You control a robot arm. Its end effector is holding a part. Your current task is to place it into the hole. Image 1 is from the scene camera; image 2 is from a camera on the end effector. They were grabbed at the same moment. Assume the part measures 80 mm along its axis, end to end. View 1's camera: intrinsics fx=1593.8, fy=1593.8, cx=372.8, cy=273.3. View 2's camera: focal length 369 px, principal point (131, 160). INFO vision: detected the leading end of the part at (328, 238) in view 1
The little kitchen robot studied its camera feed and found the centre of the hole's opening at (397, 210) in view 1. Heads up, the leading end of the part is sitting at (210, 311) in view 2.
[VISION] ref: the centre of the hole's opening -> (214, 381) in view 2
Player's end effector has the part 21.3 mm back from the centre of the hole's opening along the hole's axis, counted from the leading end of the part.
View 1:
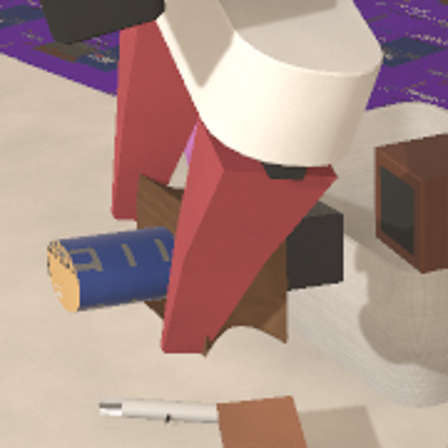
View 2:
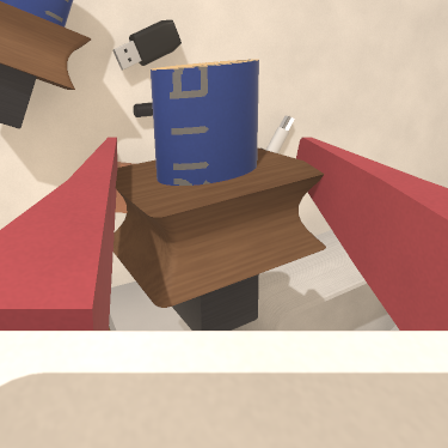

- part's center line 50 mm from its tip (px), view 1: (168, 261)
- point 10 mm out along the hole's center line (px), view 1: (367, 216)
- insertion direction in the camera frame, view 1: [0.89, -0.21, 0.40]
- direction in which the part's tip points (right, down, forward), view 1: [0.90, -0.14, 0.42]
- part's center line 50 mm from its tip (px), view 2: (208, 169)
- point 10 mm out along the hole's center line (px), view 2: (212, 355)
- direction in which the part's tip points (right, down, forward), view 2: [0.08, 0.96, 0.28]
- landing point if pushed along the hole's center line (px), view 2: (214, 365)
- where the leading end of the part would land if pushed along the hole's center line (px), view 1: (392, 224)

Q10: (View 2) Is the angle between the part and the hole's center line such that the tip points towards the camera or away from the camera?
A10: away

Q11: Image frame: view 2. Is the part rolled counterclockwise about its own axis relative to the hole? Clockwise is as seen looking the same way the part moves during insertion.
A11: yes

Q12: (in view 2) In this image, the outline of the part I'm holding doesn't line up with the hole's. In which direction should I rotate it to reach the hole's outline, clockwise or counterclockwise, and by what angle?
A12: Clockwise, 7°.

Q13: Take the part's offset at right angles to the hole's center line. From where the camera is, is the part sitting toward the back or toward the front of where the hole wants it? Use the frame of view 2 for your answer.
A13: back

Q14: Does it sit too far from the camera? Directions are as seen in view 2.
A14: Yes.

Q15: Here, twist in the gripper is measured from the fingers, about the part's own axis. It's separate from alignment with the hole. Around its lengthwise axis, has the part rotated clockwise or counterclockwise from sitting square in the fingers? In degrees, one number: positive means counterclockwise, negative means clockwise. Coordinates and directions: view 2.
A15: +23
